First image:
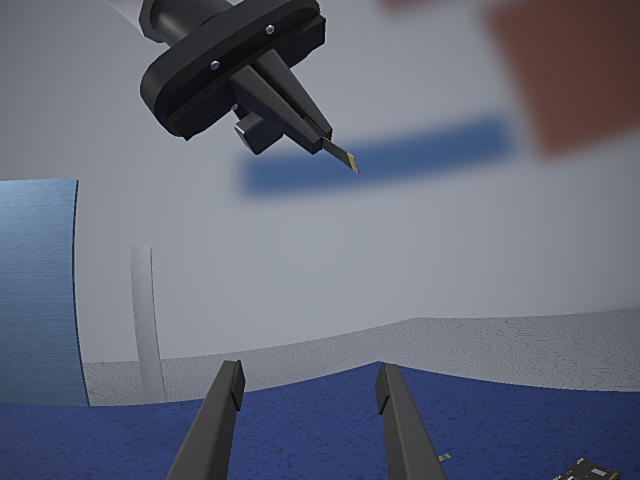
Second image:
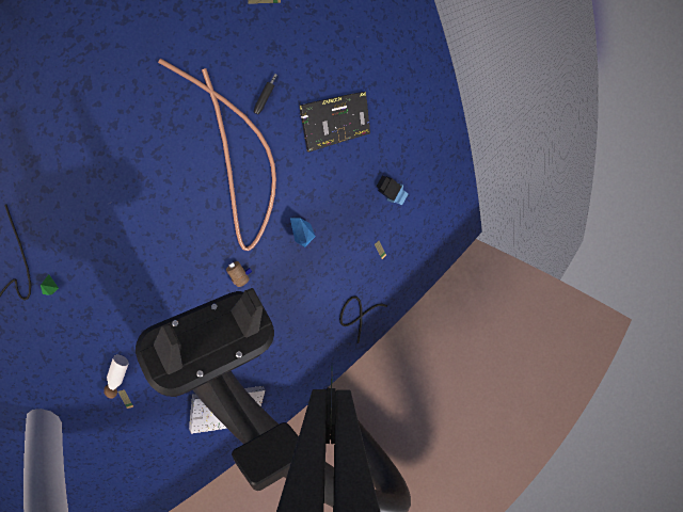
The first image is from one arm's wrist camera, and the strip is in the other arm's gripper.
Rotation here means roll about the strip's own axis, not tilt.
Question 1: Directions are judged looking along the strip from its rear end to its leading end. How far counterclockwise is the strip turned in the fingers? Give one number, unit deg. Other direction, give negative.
0

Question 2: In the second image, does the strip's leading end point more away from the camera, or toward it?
Away

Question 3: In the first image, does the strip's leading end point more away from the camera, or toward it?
Toward
